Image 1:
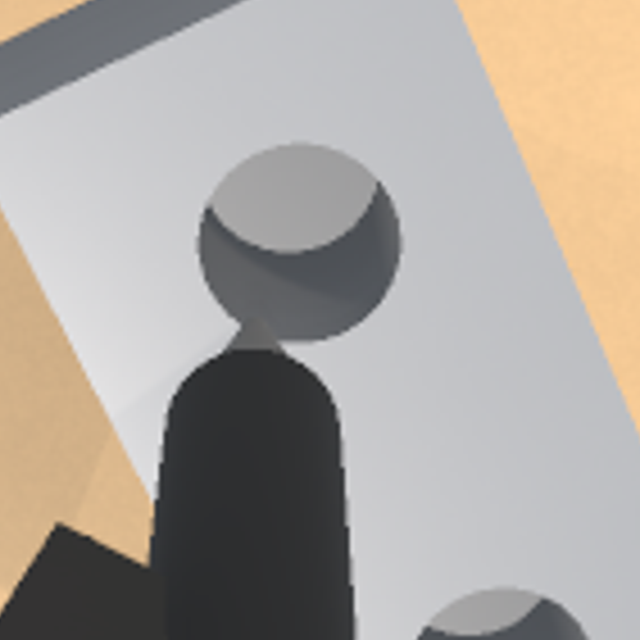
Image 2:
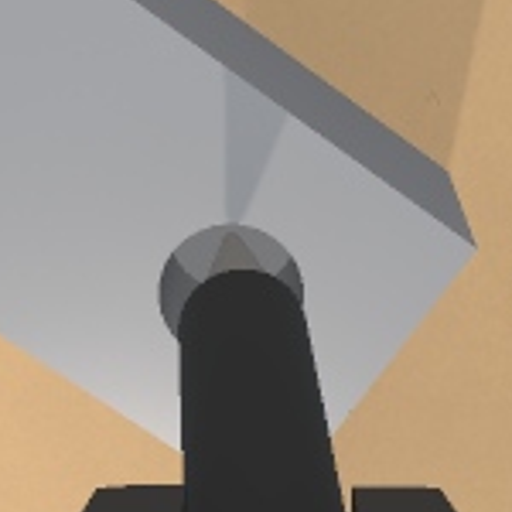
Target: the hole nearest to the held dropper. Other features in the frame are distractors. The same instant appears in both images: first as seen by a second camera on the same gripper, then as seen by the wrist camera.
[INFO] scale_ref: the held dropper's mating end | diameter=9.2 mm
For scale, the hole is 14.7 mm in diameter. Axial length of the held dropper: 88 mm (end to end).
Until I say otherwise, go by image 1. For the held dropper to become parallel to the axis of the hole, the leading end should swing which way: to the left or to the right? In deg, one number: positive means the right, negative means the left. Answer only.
-1.2
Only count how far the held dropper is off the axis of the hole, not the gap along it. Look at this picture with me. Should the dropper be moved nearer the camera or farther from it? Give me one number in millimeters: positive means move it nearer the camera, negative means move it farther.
+5 mm
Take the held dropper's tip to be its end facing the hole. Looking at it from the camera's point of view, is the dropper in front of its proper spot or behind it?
behind
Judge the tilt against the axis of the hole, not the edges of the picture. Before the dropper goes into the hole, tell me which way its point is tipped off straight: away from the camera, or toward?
Away
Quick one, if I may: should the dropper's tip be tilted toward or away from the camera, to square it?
Toward
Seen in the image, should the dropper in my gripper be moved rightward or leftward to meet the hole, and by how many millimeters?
Rightward, 4 mm
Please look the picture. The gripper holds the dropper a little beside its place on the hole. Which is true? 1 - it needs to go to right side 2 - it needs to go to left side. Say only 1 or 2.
1
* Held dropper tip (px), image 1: x=255, y=329
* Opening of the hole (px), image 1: x=299, y=245
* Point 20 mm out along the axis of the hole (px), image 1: x=309, y=325
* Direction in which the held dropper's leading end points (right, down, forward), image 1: [-0.01, -0.41, 0.91]
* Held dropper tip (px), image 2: x=232, y=241
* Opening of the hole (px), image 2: x=231, y=295
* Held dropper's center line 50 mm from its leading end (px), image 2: x=255, y=437
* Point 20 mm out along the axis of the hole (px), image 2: x=230, y=361
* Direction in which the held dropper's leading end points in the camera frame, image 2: [-0.07, -0.46, 0.89]
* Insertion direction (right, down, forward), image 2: [-0.03, -0.44, 0.90]
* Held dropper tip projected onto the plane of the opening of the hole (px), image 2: x=232, y=233
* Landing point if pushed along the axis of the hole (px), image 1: x=254, y=318
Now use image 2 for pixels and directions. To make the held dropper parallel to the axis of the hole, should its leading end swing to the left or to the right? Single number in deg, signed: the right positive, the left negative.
2.3
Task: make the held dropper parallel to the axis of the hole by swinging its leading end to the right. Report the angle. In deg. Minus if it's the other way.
2.3
